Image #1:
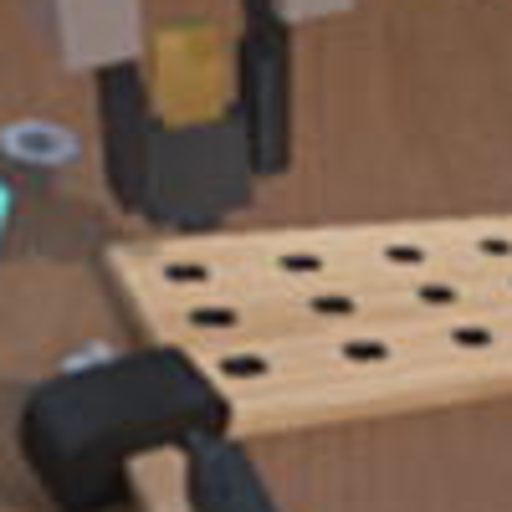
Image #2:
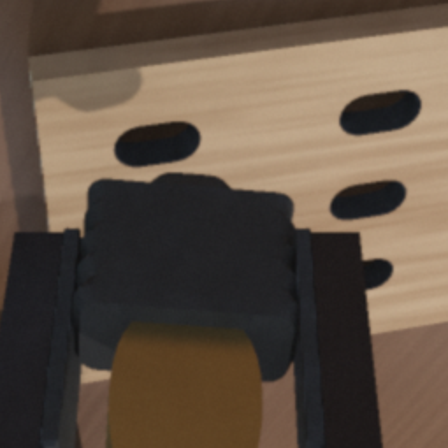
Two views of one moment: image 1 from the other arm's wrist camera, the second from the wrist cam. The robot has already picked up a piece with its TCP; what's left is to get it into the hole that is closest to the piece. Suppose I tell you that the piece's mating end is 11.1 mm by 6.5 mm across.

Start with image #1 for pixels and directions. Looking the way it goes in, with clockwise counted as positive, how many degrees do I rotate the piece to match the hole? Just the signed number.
-5.8
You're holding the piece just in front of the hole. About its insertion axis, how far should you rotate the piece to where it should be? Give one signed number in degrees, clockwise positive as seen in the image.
-5.8°
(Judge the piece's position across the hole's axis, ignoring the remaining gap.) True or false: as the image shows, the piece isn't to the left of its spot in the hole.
True
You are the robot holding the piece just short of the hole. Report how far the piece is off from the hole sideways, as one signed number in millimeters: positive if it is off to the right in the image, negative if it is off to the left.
+1.1 mm
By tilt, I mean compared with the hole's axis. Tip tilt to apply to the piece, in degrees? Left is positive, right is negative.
+15.2°
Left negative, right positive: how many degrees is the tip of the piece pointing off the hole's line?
15.2°
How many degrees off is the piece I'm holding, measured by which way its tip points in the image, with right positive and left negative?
15.2°
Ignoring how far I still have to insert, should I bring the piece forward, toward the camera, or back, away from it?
I should bring it forward.
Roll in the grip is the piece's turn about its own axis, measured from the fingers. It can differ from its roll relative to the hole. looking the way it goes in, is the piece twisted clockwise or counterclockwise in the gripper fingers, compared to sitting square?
clockwise
